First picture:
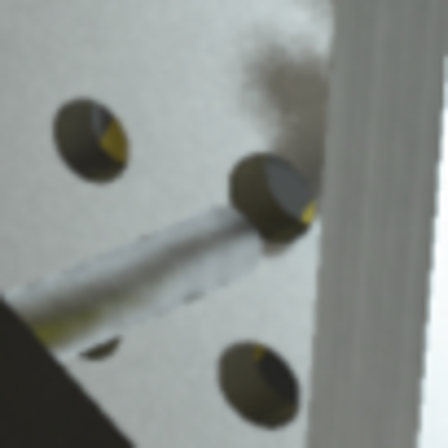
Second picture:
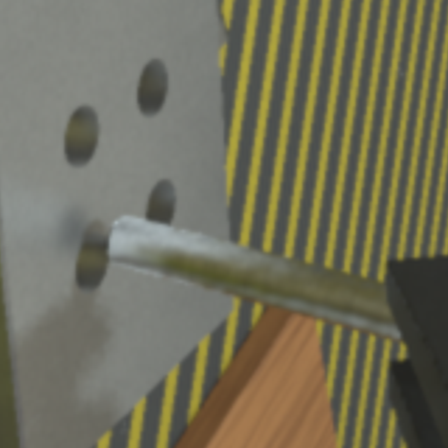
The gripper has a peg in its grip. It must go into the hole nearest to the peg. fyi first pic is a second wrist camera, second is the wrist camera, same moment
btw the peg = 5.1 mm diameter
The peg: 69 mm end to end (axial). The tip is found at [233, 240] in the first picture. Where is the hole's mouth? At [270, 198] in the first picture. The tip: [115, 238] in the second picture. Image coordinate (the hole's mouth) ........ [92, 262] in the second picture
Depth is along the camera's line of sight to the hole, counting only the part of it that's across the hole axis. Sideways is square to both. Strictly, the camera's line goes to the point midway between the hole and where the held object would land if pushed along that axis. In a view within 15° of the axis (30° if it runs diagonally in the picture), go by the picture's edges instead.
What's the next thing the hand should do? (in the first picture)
Swing the peg's back end 2° down in the image and 2° farther from the camera, pivoting on its tip. Shift the peg 1 mm up in the image and 3 mm closer to the camera. Then guide it straight in.
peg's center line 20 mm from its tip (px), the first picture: [48, 320]
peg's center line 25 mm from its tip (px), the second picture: [339, 298]
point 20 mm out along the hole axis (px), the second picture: [267, 300]
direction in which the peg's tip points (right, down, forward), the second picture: [-0.87, -0.17, 0.47]
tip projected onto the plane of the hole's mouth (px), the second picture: [96, 234]
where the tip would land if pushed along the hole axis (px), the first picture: [252, 230]
